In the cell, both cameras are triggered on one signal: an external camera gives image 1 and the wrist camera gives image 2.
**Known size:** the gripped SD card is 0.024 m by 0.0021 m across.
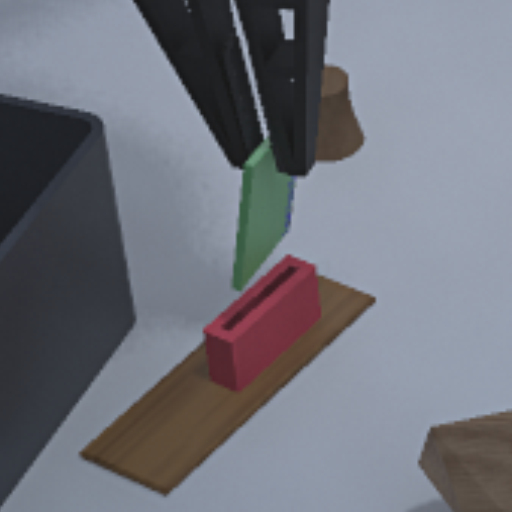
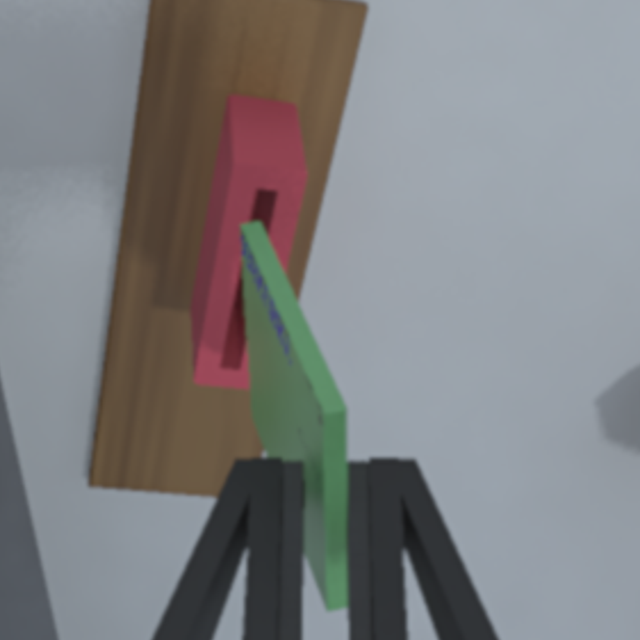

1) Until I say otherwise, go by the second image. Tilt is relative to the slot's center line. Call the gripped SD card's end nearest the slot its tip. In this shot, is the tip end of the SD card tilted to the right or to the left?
It's tilted to the left.

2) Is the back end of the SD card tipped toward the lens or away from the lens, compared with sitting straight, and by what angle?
Toward the lens, 3.3°

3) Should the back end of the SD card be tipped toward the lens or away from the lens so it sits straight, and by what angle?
Away from the lens, 3.3°

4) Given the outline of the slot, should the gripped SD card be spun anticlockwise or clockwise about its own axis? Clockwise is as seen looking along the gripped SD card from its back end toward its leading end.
Clockwise

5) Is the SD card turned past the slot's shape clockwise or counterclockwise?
counterclockwise

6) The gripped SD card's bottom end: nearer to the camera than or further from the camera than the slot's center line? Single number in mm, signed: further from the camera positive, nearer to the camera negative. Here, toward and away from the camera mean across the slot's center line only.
-2

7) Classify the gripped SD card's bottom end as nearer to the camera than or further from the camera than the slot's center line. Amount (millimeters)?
2 mm nearer
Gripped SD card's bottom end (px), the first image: (260, 259)
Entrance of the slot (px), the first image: (260, 297)
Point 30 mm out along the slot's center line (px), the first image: (245, 182)
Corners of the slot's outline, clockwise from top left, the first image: (220, 327), (290, 265), (299, 268), (229, 331)
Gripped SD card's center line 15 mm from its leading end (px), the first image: (267, 202)
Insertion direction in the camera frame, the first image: [0.04, 0.70, 0.72]
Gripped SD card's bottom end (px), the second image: (255, 322)
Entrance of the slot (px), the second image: (247, 284)
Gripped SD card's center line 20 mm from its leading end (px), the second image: (303, 436)
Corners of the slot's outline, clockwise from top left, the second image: (255, 187), (278, 190), (240, 370), (219, 368)
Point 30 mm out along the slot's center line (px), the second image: (265, 470)
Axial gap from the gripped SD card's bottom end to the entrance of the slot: 9 mm
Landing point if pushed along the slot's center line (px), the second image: (250, 271)
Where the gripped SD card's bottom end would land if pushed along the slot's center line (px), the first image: (265, 293)
